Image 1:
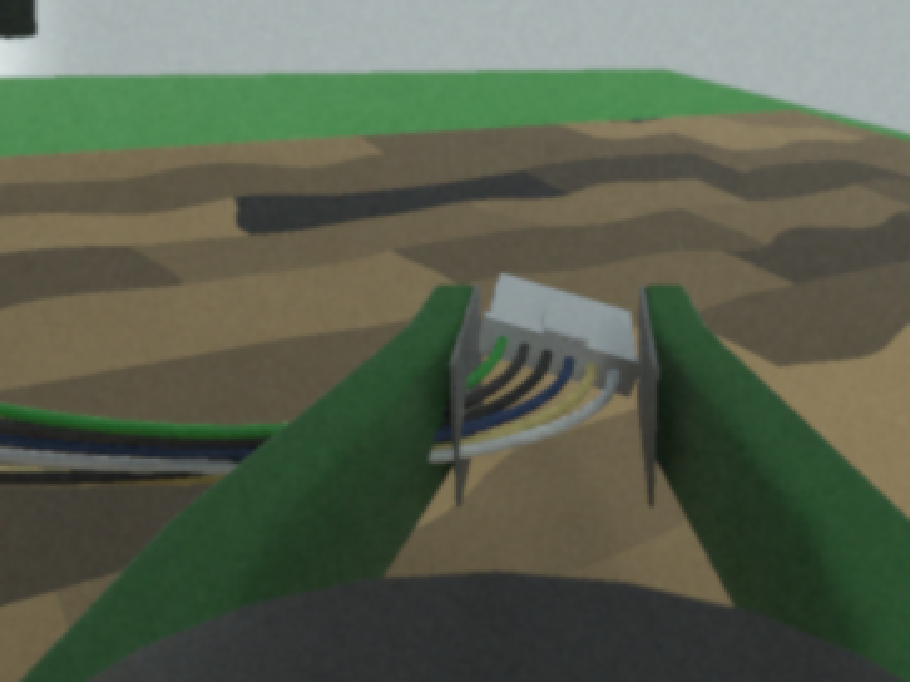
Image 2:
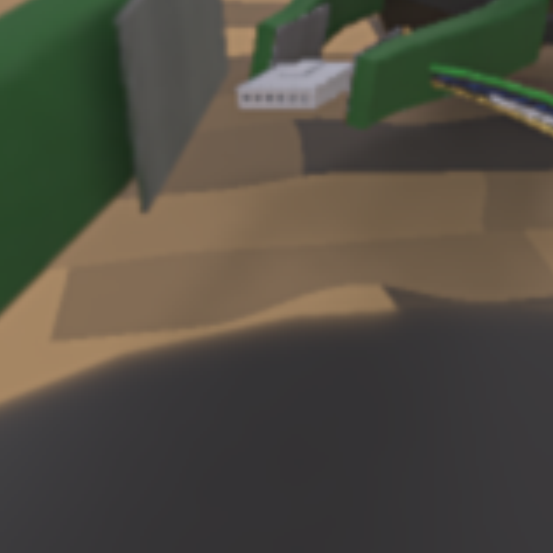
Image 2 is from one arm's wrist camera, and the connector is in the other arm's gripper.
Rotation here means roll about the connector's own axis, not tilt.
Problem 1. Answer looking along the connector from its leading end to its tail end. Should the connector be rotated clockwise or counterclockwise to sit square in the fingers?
Clockwise
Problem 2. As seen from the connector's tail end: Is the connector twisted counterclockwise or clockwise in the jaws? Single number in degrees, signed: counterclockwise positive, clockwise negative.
-18
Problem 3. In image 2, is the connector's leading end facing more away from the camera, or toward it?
Toward
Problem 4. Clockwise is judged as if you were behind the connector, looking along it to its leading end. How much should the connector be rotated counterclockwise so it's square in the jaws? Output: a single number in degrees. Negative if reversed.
+18
